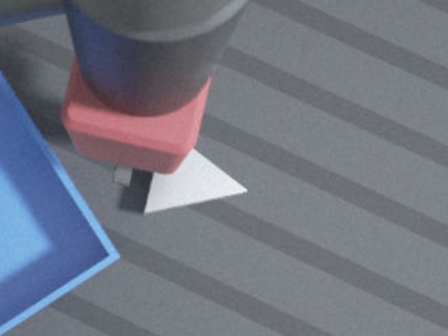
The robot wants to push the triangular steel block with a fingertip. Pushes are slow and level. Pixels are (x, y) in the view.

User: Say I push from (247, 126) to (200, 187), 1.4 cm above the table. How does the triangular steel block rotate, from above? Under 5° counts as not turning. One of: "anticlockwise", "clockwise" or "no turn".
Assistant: clockwise
